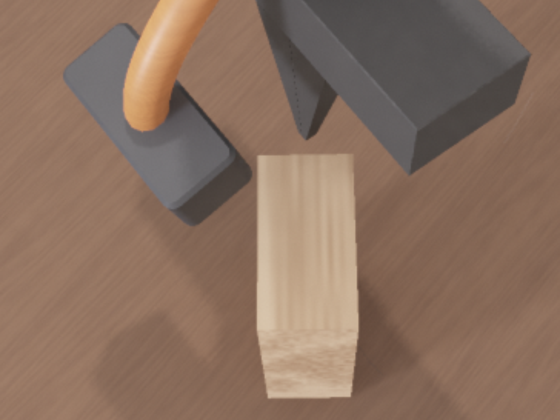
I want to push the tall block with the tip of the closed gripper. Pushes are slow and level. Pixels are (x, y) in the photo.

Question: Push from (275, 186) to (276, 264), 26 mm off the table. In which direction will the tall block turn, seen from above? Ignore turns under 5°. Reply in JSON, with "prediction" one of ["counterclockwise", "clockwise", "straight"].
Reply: {"prediction": "counterclockwise"}
